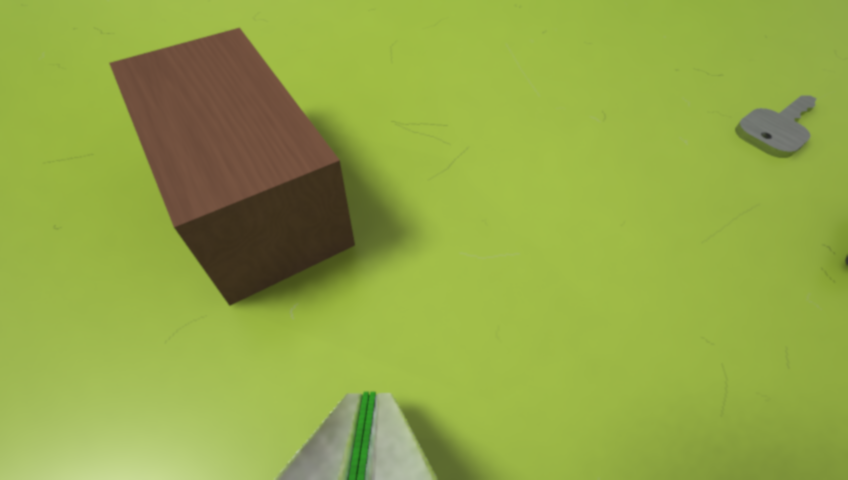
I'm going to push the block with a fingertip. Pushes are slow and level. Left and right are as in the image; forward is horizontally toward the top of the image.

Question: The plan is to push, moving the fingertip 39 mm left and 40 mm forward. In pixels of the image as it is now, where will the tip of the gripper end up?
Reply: (242, 257)

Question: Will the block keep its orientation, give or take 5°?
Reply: No

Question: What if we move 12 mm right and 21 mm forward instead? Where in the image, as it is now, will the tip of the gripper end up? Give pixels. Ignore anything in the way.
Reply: (424, 319)

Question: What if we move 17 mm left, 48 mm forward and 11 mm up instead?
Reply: (316, 213)

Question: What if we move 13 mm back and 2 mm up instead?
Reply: (364, 466)

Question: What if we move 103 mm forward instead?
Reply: (390, 116)
